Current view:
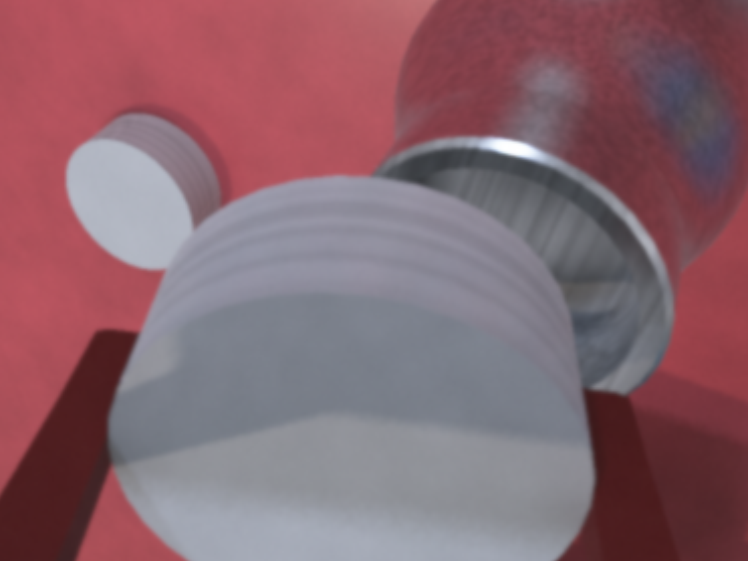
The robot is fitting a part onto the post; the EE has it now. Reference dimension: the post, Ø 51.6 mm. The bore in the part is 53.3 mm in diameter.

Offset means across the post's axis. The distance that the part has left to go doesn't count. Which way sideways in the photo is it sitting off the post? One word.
left
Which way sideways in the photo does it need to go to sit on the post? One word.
right
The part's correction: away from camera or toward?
Away from the camera.
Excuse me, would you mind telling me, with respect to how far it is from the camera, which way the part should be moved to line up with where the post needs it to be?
Farther from the camera
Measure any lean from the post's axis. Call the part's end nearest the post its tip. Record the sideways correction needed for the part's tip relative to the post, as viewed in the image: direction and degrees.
Right, 18°
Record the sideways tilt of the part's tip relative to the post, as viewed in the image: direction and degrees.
Left, 18°
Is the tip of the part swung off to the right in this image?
No.
